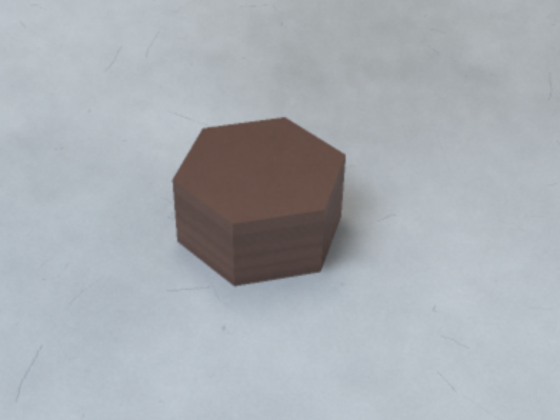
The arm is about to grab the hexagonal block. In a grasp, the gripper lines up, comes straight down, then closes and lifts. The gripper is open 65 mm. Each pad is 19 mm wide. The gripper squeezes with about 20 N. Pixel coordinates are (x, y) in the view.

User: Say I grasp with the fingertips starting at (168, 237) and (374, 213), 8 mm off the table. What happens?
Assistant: It's held firmly, and lifts cleanly.
